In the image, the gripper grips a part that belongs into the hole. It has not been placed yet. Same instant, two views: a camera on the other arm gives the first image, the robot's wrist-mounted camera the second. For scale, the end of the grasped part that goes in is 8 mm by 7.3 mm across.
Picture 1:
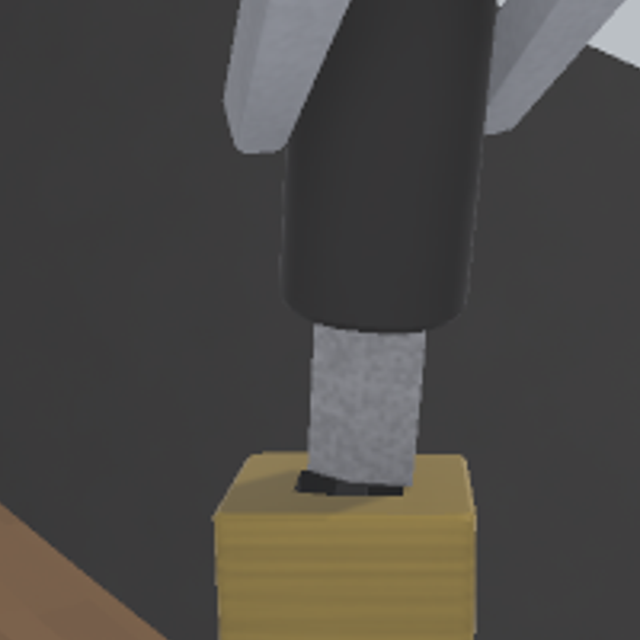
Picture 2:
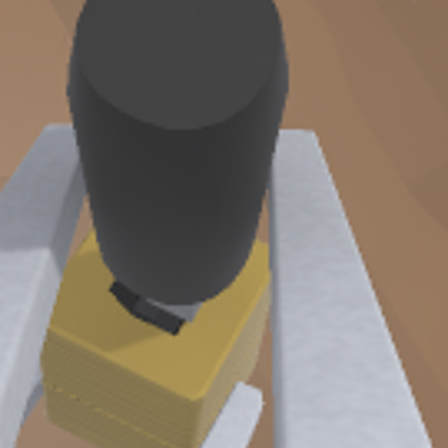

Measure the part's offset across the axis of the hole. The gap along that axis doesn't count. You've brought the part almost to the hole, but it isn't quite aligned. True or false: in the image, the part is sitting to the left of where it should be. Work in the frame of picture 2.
False
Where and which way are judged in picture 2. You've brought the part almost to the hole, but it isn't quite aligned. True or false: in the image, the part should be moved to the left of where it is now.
True
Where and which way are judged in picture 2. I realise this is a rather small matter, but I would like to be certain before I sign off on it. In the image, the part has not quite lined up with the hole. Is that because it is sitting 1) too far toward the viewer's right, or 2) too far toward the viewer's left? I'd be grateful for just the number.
1
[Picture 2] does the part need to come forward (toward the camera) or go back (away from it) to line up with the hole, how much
forward, 1.1 mm
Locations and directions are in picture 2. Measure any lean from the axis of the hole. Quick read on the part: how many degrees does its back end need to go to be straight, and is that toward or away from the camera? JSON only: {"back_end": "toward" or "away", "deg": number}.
{"back_end": "away", "deg": 15.1}
